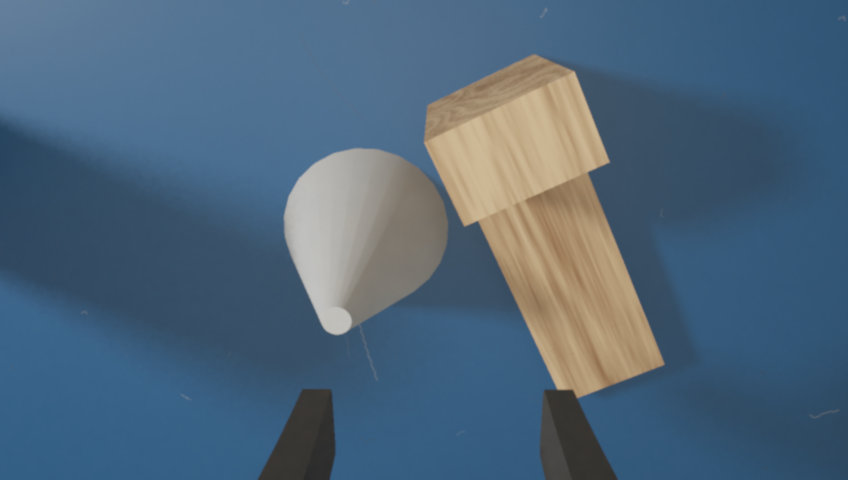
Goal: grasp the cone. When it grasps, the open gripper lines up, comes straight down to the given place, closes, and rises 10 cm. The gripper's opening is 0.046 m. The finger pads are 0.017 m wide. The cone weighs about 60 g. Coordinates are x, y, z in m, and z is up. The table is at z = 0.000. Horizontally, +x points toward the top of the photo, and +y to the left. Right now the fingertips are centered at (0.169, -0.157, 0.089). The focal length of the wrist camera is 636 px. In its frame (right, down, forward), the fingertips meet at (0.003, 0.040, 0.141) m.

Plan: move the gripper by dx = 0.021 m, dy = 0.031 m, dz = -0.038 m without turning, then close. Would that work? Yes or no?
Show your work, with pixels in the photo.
Open fingertips: (237, 266) and (409, 266)
Their height above the table: 0.051 m
Way in: clear.
The fingers overlap it by 0.018 m from their tips.
Width at the pads: 0.020 m
Once gripped, the pads press on it about 20° from head-on.
Weight: about 60 g
Center of mass: (359, 249), 0.004 m horizontally from the middle of where it's gripped
The pads can hold that.
Answer: Yes
